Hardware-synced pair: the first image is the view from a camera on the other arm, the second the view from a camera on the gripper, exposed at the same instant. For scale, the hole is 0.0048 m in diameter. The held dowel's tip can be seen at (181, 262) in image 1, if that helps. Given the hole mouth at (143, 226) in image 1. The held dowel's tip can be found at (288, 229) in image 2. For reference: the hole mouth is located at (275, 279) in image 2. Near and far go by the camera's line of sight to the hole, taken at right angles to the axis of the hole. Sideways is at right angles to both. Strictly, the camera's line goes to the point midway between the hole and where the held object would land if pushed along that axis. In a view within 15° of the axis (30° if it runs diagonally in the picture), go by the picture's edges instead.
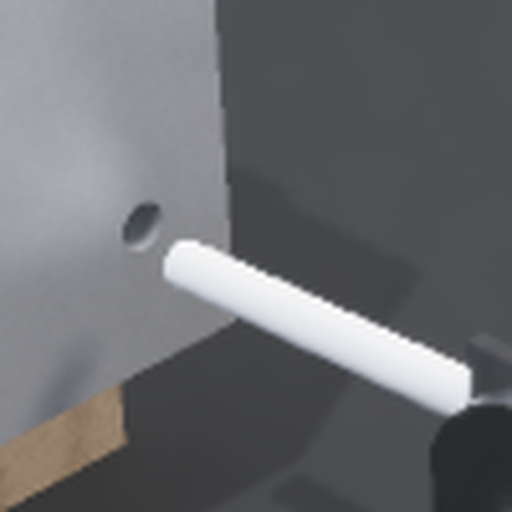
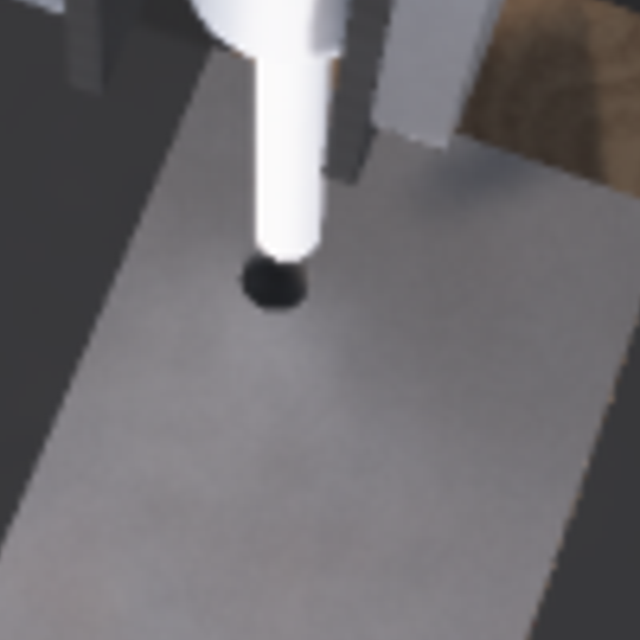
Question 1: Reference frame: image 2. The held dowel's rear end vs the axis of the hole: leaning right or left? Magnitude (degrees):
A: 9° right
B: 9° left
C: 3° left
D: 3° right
C

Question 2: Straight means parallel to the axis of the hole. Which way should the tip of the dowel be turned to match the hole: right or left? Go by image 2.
Left

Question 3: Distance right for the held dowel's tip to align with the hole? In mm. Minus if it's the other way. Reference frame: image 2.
0

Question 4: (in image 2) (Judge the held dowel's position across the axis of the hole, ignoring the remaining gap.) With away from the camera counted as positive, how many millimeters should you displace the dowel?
-2 mm

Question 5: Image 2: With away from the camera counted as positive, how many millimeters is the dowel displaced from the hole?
2 mm
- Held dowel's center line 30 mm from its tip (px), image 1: (436, 383)
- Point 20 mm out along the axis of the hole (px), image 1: (295, 306)
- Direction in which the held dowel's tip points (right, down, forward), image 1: [-0.64, -0.29, 0.71]
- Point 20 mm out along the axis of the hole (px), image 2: (292, 168)
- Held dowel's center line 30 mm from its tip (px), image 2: (293, 31)
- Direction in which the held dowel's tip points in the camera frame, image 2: [0.05, 0.43, 0.90]
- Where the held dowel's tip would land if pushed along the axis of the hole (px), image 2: (284, 256)
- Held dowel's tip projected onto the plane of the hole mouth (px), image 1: (144, 243)
